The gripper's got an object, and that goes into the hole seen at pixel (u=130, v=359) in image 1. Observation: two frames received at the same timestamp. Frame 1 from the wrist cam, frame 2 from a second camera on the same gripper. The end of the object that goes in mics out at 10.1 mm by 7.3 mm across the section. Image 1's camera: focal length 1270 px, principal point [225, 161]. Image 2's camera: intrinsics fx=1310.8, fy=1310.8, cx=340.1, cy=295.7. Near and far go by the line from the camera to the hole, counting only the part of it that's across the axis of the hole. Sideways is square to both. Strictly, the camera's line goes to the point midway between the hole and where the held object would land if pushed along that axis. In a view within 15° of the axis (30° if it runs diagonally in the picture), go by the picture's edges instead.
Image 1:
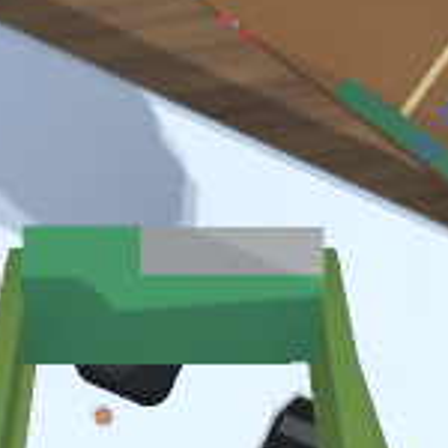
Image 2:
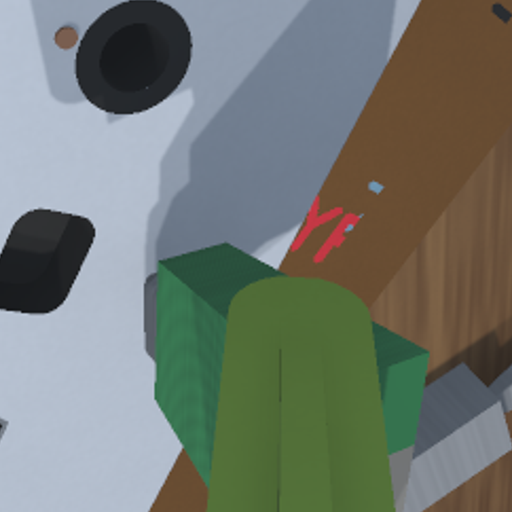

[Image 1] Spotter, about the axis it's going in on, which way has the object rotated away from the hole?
Counterclockwise

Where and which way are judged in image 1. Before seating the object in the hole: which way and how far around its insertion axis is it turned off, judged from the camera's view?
counterclockwise 24°

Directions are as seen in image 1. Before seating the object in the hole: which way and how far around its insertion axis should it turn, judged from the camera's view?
clockwise 24°

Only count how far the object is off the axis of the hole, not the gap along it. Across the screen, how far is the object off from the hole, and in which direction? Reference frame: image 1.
4.8 mm to the right

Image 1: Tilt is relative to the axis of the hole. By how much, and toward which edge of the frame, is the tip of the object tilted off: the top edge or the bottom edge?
4° toward the bottom edge

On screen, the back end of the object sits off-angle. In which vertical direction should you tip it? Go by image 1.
Down

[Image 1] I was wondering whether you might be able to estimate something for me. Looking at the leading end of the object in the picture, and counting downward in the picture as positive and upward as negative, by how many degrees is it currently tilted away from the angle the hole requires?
+4°

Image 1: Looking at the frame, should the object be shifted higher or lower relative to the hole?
Lower

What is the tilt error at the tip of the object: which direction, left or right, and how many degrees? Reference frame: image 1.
Right, 2°
